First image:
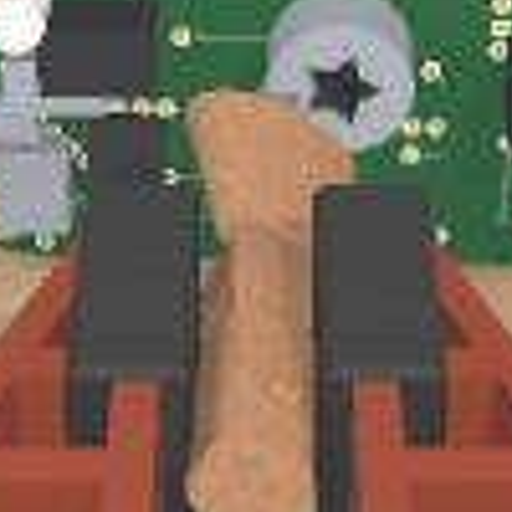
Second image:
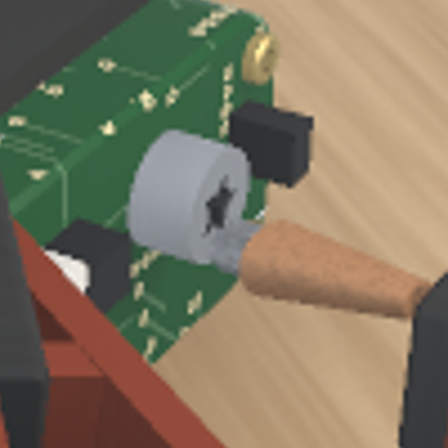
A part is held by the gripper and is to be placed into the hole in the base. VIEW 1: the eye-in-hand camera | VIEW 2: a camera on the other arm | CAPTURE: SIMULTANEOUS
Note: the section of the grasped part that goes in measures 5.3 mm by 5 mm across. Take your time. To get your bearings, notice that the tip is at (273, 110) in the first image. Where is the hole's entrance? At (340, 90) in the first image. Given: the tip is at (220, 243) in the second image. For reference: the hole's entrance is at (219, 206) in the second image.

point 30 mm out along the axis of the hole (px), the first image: (338, 309)
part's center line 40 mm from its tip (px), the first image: (254, 412)
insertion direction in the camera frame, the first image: [0.04, -0.55, 0.83]
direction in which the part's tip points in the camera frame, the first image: [0.04, -0.52, 0.85]
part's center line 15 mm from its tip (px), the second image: (367, 285)
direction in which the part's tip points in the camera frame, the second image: [-0.75, -0.25, 0.62]
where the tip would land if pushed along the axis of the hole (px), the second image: (191, 233)
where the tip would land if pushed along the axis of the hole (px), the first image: (274, 91)
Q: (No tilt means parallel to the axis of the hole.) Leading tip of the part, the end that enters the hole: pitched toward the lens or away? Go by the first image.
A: Away
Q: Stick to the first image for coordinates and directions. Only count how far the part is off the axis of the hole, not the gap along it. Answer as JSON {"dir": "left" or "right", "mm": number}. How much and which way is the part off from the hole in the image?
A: {"dir": "left", "mm": 5.4}
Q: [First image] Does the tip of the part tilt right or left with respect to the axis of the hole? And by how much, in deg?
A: 0°
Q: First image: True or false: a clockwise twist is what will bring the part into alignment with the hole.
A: False
